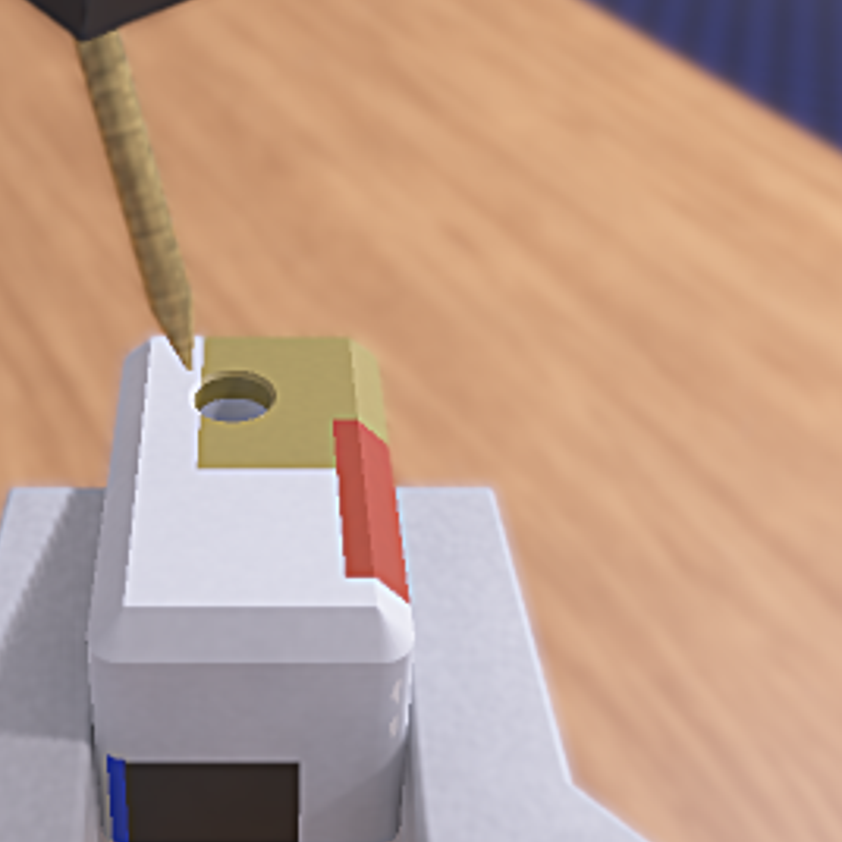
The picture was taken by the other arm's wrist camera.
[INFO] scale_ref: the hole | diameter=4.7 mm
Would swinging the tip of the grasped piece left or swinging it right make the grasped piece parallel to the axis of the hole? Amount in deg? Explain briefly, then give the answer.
Tip at (190, 369)
10 mm back along its center line: (143, 205)
If it were straight, that would be at (186, 217)
The difference has a component of 43.9 px left
At about 18.24 px/mm, that's 43.9 / 18.24 = 2.4 mm
Its rear end leans asin(2.4 / 10) = 14° that way, so its tip points right
Answer: left, 14°
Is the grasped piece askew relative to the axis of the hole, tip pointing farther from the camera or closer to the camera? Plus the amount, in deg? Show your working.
If it were straight, the grasped piece would be seen about 55° from end-on
It's seen about 72° from end-on
Its rear end leans 72 - 55 = 17° farther from the camera, so its tip points closer to the camera
Answer: closer, 17°
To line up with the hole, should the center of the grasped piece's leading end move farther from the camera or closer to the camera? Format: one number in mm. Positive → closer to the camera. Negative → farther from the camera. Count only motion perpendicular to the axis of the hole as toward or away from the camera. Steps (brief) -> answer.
Tip at (190, 369), hole at (232, 395)
Gap along the axis ≈ 3.8 mm
Pushed straight in, it lands at (191, 422)
Its miss has a component of 26.3 px closer to the camera
Scale that way ≈ 10.08 px/mm
Offset = 26.3 / 10.08 = 2.6 mm
Answer: -2.6
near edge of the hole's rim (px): (233, 419)
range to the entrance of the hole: 9.0 cm
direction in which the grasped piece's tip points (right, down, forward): [0.25, 0.94, 0.24]
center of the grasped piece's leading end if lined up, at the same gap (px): (232, 343)
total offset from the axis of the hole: 3.6 mm
